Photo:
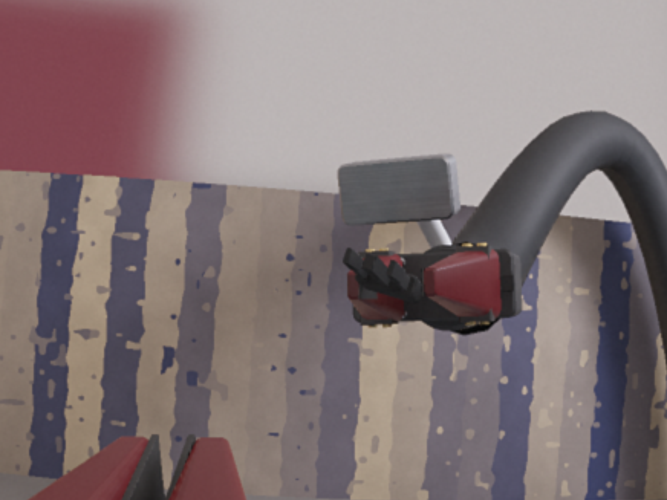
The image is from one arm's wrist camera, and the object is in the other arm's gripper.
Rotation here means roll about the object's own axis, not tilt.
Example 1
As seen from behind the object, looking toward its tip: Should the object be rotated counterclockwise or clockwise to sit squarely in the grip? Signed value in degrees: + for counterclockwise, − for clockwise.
-18
